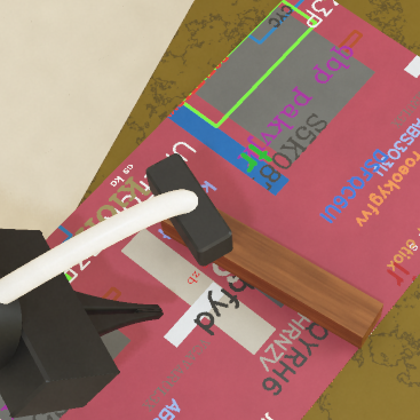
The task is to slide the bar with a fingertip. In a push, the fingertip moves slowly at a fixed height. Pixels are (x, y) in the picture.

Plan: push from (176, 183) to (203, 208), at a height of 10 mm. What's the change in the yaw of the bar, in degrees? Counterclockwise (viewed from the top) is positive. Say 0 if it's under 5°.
0
